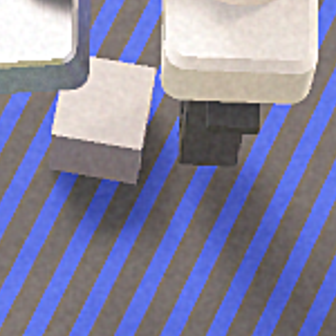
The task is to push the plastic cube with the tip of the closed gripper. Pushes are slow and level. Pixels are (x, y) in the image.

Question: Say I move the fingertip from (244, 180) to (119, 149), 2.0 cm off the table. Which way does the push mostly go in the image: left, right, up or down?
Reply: left

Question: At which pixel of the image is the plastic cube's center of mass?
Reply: (102, 119)

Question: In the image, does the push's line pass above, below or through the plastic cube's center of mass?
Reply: Below it

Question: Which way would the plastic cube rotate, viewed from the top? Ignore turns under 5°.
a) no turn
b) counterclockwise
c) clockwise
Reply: c
